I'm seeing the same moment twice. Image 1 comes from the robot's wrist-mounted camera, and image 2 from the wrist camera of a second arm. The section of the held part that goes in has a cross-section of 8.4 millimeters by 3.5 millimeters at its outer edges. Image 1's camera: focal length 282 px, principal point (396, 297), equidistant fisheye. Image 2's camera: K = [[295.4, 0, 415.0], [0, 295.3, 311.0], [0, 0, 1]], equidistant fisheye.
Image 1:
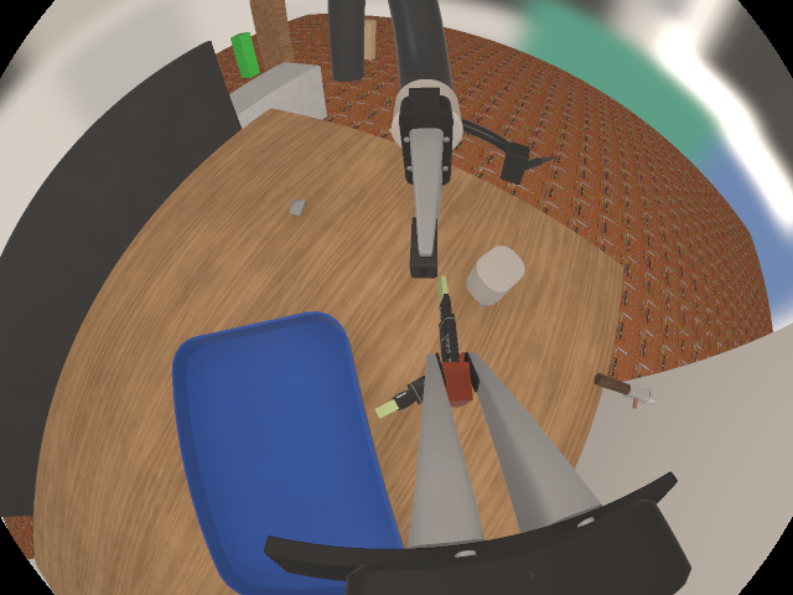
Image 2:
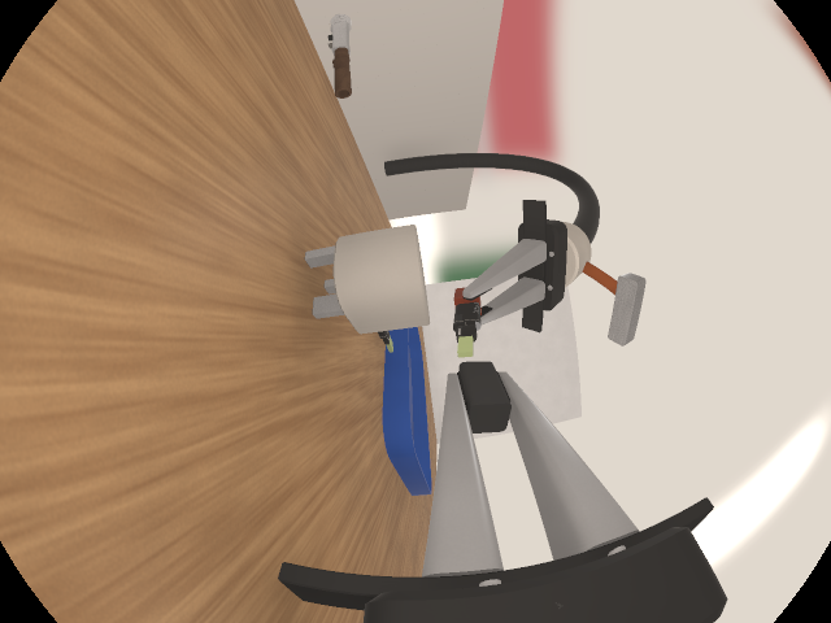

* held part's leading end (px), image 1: (441, 279)
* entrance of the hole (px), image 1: (423, 272)
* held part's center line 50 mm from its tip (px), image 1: (449, 349)
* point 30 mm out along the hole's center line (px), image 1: (422, 316)
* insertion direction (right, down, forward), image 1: [0.07, -0.93, 0.37]
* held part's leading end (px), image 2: (465, 354)
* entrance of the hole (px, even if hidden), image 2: (474, 374)
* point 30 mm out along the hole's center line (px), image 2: (466, 349)
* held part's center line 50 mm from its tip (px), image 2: (467, 313)
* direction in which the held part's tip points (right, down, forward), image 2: [-0.18, 0.43, -0.88]
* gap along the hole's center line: 1.4 mm
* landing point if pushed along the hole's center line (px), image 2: (465, 355)
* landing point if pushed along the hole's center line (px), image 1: (441, 277)
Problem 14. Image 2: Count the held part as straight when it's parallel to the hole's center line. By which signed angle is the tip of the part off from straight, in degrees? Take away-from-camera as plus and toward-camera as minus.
+2°
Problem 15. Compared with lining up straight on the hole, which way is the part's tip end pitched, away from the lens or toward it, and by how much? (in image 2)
Away from the lens, 2°
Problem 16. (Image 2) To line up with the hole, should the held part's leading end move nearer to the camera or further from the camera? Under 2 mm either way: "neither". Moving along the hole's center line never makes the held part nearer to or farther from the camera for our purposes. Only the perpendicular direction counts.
further
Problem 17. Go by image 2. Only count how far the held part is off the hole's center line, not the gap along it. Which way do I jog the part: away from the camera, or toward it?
away
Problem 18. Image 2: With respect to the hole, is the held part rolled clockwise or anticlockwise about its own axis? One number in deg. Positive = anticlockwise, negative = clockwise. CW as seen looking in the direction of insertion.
-12
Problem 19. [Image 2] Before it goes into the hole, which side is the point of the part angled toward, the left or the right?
It's angled toward the left.
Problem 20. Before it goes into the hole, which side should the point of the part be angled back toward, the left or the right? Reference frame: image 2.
It should be angled back toward the right.
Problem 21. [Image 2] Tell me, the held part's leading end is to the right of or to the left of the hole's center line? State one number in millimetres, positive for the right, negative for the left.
-1.8
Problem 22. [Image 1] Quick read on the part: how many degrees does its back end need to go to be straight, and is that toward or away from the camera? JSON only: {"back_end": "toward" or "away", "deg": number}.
{"back_end": "away", "deg": 10}
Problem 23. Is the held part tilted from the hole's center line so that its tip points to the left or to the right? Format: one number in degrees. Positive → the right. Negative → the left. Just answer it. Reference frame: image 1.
-6
